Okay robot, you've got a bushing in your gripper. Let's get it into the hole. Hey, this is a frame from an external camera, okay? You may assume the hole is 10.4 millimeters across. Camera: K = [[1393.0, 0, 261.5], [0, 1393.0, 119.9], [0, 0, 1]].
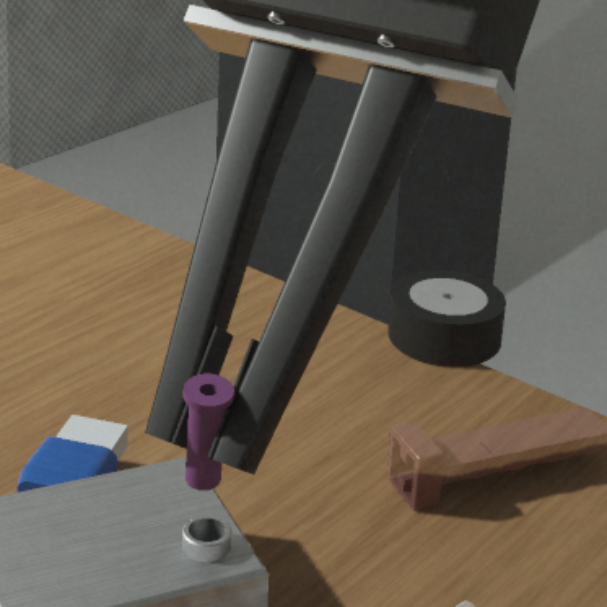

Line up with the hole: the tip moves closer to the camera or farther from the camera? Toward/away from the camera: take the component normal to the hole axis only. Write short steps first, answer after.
Tip at [203, 477], hole at [207, 529]
Gap along the axis ≈ 18.9 mm
Pushed straight in, it lands at [201, 536]
Its miss has a component of 6.3 px closer to the camera
Scale that way ≈ 2.31 px/mm
Offset = 6.3 / 2.31 = 2.7 mm
So: Farther

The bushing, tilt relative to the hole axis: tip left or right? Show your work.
Tip at [203, 477]
30 mm back along its center line: [208, 389]
If it were straight, that would be at [206, 381]
The difference has a component of 3.1 px right
At about 3.85 px/mm, that's 3.1 / 3.85 = 0.8 mm
Its top leans asin(0.8 / 30) = 2° that way, so its tip points left
So: Left

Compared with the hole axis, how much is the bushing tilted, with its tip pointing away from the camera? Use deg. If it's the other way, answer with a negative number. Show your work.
If it were straight, the bushing would be seen about 55° from end-on
It's seen about 47° from end-on
Its top leans 55 - 47 = 8° closer to the camera, so its tip points farther from the camera
So: 8
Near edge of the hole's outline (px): [206, 541]
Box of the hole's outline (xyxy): [188, 518, 225, 541]
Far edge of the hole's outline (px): [207, 518]
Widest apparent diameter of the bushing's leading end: 36 px
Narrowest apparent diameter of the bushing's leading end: 25 px
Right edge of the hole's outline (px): [225, 530]
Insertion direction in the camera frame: [-0.04, 0.93, 0.36]
